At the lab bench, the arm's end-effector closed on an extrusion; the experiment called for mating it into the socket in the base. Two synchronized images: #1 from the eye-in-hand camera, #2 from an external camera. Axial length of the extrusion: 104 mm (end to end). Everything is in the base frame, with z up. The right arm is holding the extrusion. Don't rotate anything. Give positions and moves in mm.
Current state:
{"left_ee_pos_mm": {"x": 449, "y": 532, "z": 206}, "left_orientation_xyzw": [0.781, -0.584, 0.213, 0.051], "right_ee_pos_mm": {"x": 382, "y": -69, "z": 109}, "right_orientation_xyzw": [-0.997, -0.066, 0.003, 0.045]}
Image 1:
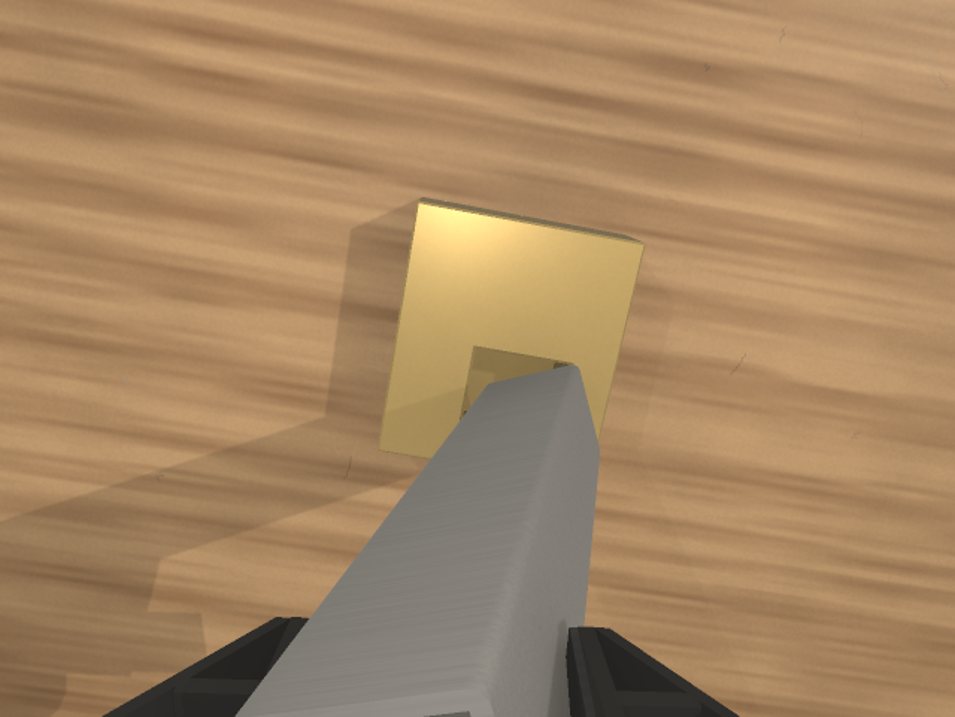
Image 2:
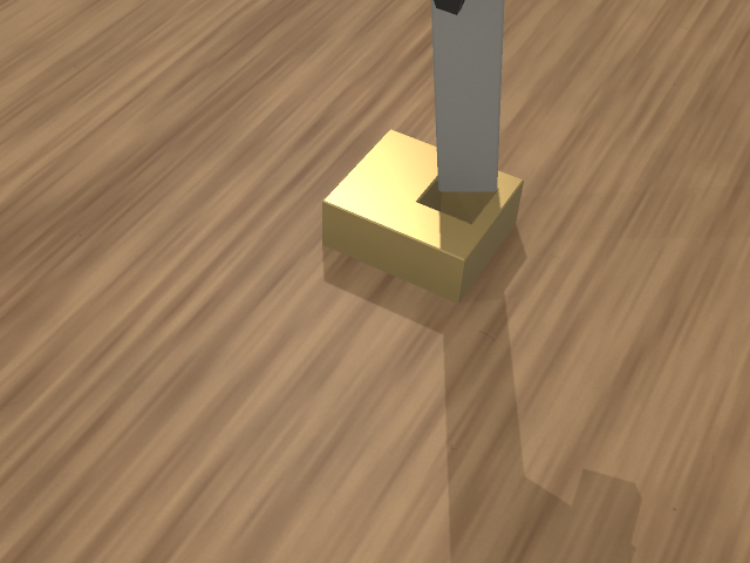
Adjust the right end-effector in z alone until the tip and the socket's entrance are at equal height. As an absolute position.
{"x": 382, "y": -69, "z": 101}
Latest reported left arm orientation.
[0.781, -0.584, 0.213, 0.051]
